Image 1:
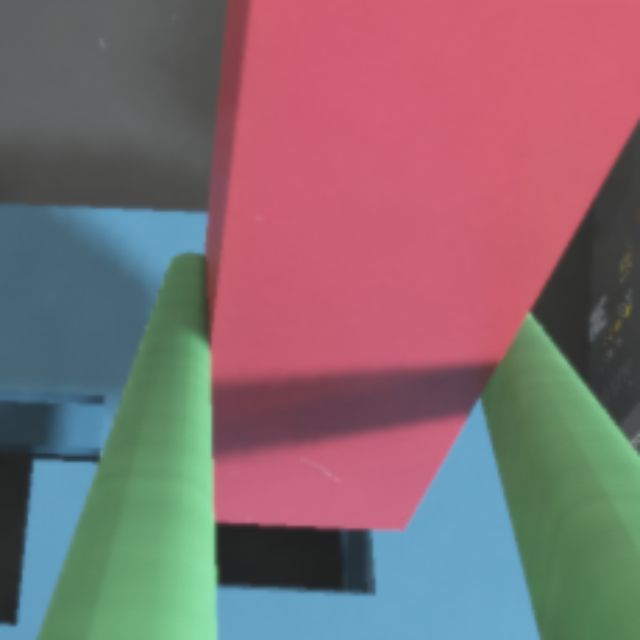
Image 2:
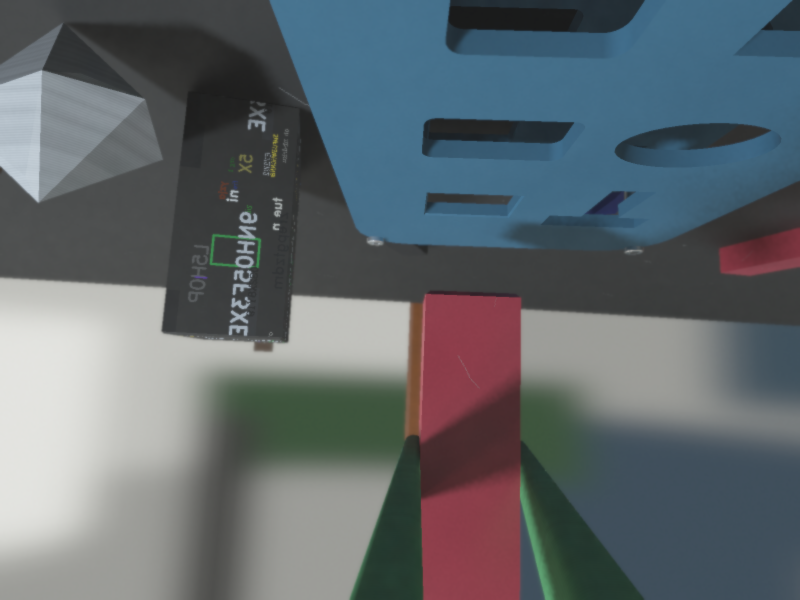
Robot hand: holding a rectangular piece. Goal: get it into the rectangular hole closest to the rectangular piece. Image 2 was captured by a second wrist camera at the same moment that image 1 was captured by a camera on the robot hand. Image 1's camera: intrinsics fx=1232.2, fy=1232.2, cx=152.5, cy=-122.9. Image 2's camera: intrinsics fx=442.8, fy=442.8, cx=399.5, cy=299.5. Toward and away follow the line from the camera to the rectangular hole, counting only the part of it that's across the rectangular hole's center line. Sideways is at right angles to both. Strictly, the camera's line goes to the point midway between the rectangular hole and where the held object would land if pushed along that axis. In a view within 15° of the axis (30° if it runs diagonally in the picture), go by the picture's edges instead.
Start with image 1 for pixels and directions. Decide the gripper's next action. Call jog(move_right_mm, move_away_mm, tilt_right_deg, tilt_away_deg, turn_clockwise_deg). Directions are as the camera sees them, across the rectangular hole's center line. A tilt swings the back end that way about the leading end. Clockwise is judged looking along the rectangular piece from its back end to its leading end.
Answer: jog(0.1, 0.0, 0, 0, 0)
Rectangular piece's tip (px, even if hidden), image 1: [293, 450]
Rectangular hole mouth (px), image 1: [275, 514]
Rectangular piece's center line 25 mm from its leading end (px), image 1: [318, 363]
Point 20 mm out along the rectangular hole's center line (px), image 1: [290, 462]
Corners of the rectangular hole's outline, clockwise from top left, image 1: [185, 442], [362, 450], [372, 591], [182, 582]
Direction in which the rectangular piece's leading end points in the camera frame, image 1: [-0.01, 0.68, 0.74]
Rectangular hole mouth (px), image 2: [470, 206]
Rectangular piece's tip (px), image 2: [468, 295]
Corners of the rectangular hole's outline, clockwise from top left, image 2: [428, 193], [522, 196], [507, 217], [425, 214]
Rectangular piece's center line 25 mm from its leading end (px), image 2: [466, 395]
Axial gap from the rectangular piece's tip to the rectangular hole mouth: 24 mm
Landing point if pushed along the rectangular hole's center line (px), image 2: [470, 206]
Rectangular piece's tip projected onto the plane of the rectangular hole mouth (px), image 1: [274, 513]
